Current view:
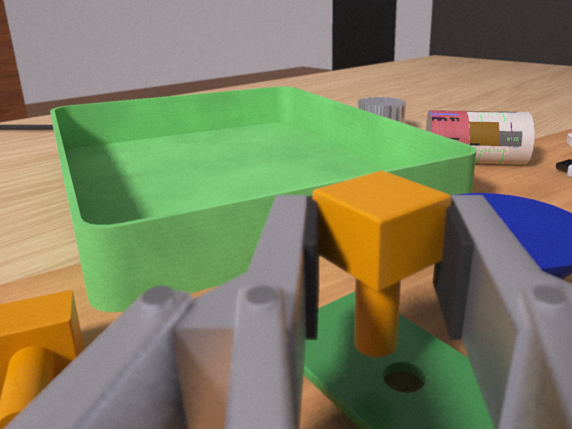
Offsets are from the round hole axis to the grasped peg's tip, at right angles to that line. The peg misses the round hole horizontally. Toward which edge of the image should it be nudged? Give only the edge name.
right
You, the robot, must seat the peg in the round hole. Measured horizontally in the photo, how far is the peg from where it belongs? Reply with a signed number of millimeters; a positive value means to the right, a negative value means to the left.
-7.2 mm
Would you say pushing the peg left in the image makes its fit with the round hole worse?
Yes
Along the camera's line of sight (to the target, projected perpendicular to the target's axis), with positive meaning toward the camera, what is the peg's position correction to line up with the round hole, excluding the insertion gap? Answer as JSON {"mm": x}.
{"mm": -1.3}
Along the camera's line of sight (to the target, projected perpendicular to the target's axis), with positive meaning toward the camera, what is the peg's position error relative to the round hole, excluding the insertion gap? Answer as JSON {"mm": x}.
{"mm": 1.3}
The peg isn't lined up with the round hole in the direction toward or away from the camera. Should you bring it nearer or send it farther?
Farther
